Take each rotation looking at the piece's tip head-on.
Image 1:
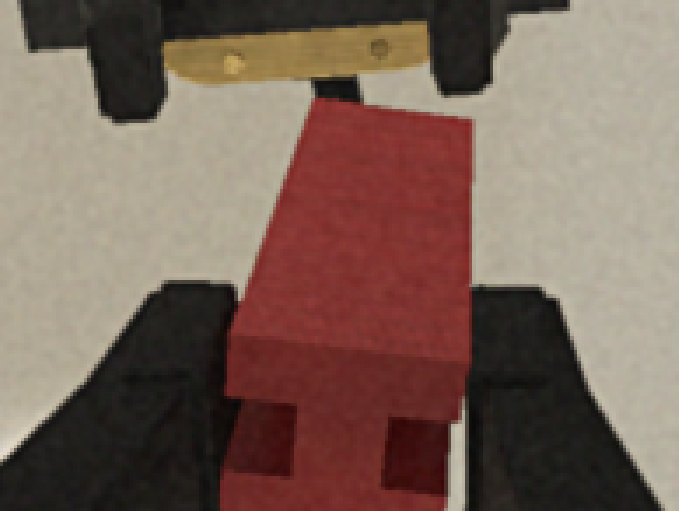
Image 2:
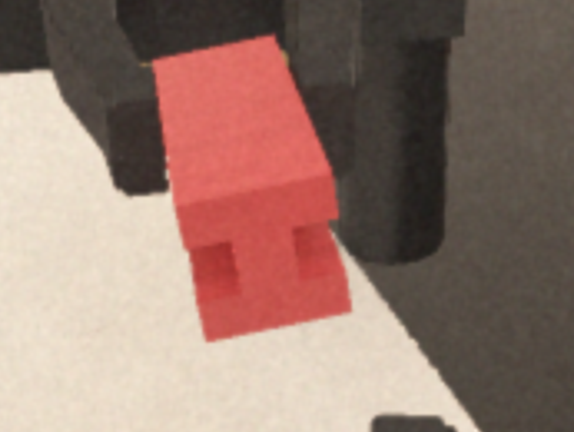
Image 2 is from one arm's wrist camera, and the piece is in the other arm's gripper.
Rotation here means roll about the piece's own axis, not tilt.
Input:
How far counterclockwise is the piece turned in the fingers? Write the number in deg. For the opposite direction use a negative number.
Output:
7
